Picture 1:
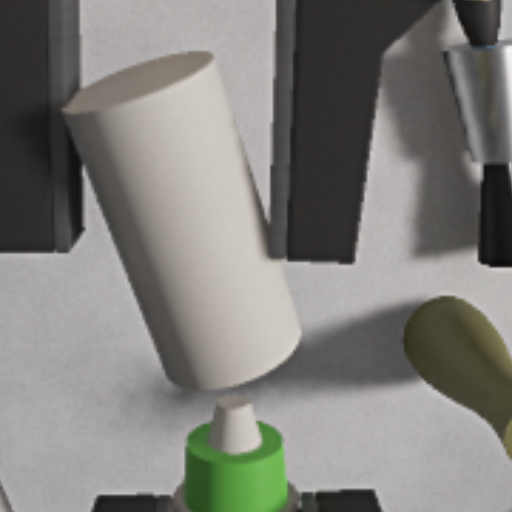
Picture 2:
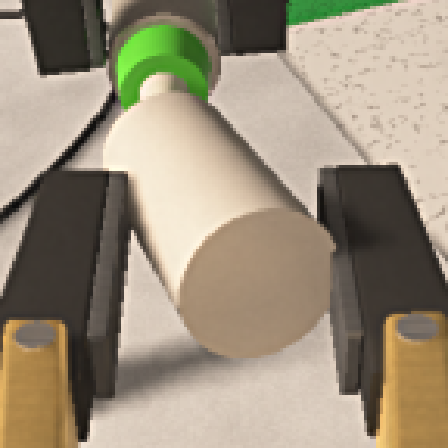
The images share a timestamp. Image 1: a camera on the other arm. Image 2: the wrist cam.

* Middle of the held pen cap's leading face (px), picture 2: (167, 155)
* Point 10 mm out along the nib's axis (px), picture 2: (165, 145)
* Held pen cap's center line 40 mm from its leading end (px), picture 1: (141, 93)
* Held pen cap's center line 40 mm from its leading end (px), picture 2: (256, 278)
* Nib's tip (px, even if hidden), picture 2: (164, 113)
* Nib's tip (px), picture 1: (233, 401)

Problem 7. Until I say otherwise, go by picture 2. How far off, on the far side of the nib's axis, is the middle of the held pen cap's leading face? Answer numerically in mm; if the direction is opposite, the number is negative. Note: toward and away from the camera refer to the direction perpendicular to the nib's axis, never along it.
4
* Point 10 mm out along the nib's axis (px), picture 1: (232, 337)
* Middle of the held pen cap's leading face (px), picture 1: (232, 350)

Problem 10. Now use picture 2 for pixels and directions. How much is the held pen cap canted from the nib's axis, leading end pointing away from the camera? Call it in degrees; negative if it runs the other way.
8

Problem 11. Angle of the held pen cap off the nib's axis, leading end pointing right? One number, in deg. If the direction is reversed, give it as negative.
-15

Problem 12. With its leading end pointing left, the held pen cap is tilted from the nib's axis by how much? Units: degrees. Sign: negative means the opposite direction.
15
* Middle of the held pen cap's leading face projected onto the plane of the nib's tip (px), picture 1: (233, 390)
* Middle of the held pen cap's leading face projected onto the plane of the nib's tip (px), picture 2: (167, 134)
